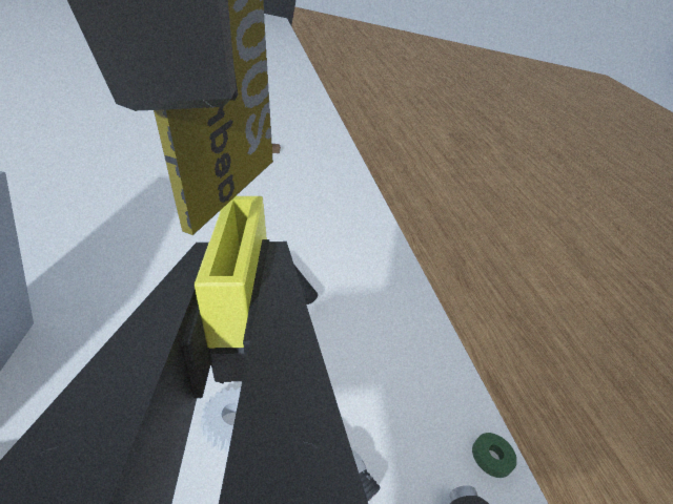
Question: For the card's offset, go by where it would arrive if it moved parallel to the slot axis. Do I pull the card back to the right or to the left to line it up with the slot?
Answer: left
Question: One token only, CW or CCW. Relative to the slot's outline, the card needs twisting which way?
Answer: CCW
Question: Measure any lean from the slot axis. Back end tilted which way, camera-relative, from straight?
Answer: Toward the camera.
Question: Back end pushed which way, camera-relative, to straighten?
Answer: Away from the camera.
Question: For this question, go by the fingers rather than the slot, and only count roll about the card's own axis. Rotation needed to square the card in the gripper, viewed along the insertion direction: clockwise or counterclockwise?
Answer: Counterclockwise
